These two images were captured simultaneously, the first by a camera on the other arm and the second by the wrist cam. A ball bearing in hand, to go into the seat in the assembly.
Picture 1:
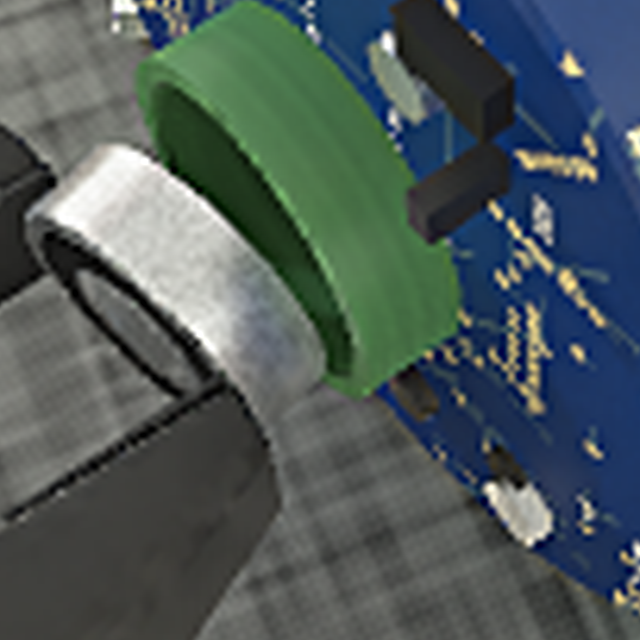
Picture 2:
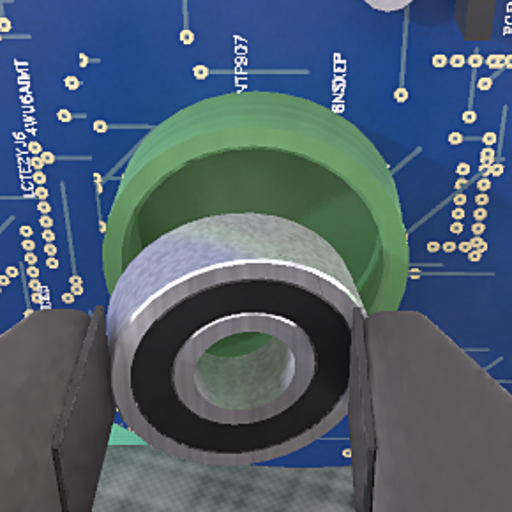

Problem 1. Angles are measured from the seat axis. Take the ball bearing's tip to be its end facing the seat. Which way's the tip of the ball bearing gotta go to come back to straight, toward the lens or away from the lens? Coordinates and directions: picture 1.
Toward

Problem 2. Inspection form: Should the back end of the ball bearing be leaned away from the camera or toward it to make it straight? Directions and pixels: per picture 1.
The back end should be leaned 3° away from the camera.

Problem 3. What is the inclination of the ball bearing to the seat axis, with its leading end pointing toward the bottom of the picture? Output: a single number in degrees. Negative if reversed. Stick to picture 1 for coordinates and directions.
-11

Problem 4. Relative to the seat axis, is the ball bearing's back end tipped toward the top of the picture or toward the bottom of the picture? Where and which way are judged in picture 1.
down

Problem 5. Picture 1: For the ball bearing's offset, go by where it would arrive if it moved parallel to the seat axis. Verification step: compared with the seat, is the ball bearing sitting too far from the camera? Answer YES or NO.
YES

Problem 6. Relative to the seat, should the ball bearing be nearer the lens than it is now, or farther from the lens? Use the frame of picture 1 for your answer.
Nearer

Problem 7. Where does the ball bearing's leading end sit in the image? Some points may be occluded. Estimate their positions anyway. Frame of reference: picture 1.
(209, 264)

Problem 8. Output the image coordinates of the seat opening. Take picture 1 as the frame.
(250, 233)

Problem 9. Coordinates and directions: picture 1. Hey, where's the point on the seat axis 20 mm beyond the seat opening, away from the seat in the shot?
(67, 353)

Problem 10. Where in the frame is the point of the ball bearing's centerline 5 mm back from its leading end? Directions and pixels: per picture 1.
(172, 301)

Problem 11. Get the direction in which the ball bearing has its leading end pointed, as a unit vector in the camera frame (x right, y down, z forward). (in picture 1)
[0.65, -0.71, 0.28]

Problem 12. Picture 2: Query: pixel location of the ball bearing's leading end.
(233, 320)

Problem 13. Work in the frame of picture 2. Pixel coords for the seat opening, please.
(255, 268)

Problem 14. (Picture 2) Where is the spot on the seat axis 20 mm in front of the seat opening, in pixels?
(248, 373)

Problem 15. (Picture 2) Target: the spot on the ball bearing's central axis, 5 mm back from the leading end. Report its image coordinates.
(239, 346)

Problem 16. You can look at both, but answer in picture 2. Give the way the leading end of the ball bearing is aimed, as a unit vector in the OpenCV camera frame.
[-0.18, -0.57, 0.81]

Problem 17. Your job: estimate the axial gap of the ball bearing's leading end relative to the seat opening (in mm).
3.6

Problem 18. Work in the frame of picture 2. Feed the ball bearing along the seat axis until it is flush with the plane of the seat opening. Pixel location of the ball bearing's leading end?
(235, 303)

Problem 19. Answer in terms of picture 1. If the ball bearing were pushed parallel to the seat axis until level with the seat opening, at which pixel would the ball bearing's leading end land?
(241, 244)

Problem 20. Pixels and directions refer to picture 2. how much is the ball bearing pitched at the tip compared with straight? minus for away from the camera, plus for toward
+2°

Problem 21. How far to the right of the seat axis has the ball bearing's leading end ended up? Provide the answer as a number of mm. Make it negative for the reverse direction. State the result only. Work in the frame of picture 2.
-2.1

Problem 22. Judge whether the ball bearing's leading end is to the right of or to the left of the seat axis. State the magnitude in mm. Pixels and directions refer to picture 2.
2.1 mm left
